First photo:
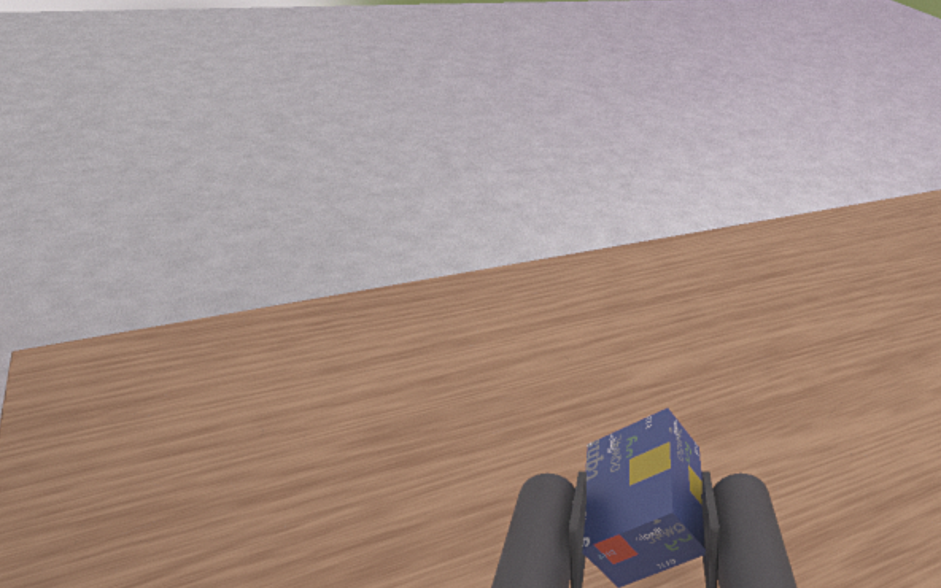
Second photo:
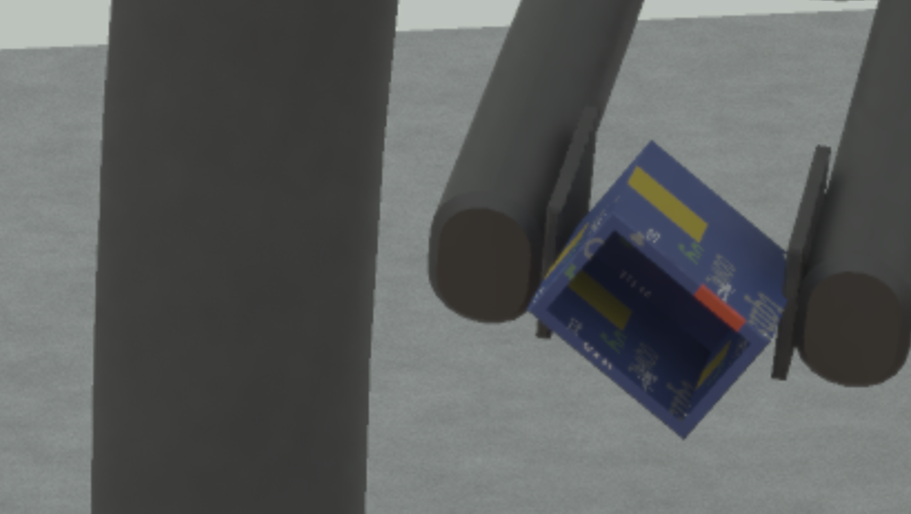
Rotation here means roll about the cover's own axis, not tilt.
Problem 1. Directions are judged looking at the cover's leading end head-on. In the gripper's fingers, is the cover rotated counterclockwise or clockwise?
clockwise
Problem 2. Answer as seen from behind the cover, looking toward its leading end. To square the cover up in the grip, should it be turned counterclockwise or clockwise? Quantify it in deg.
clockwise, 31°
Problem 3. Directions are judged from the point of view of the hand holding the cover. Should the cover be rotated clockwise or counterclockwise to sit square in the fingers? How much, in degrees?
clockwise, 31°
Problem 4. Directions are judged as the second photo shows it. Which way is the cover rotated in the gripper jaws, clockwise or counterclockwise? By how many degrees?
clockwise, 31°
